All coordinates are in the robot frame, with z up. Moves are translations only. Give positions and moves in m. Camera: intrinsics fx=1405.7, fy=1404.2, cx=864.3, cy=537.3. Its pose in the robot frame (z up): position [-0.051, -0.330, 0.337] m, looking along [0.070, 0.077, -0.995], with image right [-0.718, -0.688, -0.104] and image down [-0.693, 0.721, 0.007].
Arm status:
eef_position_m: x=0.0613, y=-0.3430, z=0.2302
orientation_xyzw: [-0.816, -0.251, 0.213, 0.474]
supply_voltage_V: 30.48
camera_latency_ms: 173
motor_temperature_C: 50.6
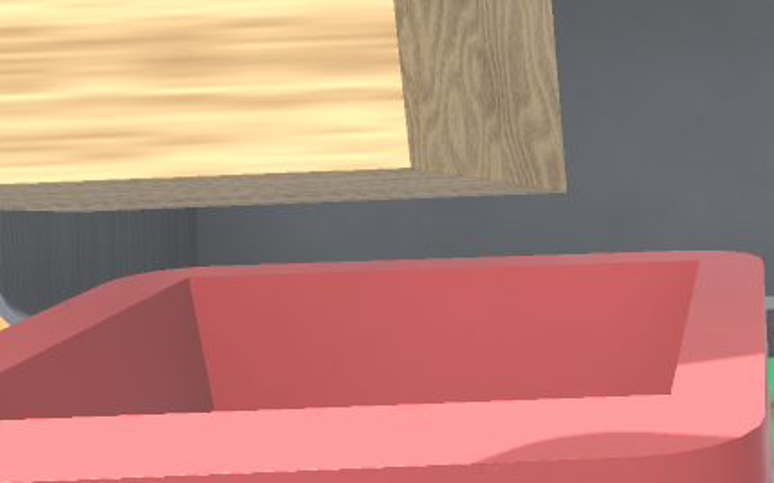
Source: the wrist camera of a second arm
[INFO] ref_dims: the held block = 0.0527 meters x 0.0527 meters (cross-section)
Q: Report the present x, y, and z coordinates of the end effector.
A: x=0.0613, y=-0.3430, z=0.2302
